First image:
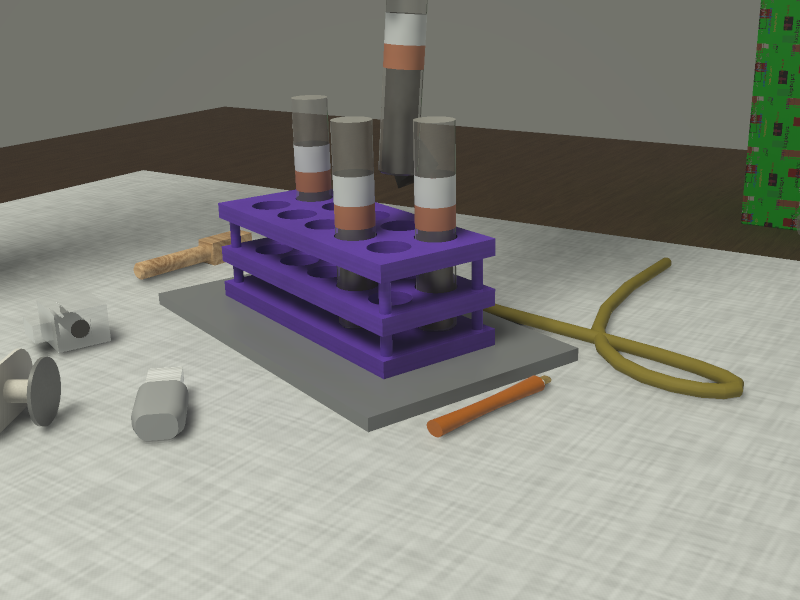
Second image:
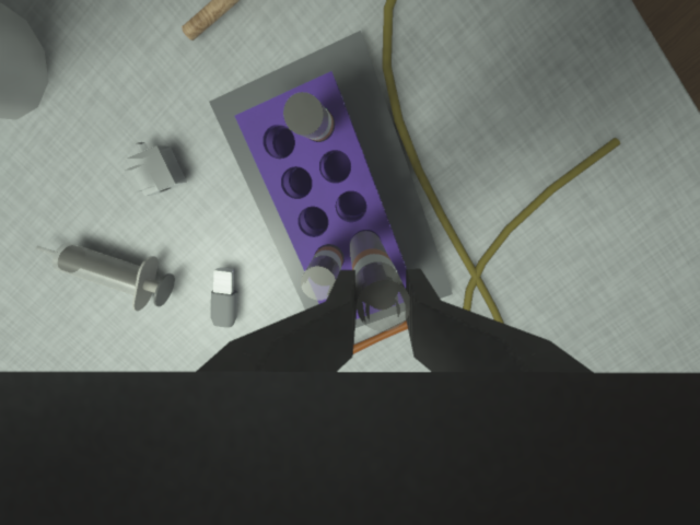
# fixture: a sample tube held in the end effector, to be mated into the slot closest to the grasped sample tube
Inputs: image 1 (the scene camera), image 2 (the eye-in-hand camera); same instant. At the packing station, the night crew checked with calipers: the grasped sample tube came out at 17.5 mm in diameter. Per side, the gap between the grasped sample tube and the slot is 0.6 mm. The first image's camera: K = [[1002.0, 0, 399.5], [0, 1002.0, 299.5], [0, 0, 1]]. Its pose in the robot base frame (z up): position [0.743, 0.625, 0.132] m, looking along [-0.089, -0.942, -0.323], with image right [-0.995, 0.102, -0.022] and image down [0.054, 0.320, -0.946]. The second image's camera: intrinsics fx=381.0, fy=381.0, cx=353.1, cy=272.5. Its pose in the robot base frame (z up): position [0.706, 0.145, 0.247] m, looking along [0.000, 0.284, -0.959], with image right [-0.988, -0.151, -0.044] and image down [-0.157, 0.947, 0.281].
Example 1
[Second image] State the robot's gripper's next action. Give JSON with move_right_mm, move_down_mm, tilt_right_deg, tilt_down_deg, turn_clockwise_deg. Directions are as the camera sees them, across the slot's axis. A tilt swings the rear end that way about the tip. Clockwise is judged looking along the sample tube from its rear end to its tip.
{"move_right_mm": 0.0, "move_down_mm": 3.9, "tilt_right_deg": -4, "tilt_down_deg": 0, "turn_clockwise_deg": 0}
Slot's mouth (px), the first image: (401, 225)
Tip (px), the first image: (398, 172)
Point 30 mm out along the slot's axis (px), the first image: (399, 158)
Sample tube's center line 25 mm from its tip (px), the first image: (400, 115)
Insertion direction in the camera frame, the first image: [0.02, 0.95, 0.32]
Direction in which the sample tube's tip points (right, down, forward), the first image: [-0.05, 0.95, 0.30]
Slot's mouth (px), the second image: (366, 244)
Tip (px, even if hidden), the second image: (365, 246)
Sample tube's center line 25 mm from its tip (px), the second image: (368, 257)
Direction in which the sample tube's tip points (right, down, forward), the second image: [-0.03, -0.28, 0.96]
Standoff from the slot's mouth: 23.2 mm
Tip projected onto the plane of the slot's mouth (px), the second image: (366, 238)
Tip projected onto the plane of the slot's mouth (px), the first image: (399, 223)
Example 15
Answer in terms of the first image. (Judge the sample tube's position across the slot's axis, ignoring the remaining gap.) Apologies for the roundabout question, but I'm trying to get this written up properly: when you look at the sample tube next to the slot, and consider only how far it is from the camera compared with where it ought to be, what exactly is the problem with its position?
It's too far from the camera
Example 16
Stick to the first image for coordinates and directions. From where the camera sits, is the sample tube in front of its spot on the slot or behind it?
behind
